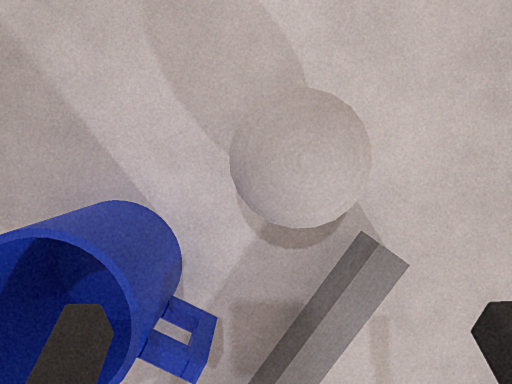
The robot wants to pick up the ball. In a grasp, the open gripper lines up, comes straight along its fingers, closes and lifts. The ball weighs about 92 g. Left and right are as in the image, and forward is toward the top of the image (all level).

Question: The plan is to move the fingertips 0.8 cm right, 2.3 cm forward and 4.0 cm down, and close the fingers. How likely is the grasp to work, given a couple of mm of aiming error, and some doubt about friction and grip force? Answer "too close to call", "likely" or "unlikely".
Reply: unlikely

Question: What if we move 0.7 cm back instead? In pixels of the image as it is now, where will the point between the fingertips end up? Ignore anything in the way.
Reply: [292, 339]

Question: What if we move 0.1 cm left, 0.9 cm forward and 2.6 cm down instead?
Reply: [281, 260]
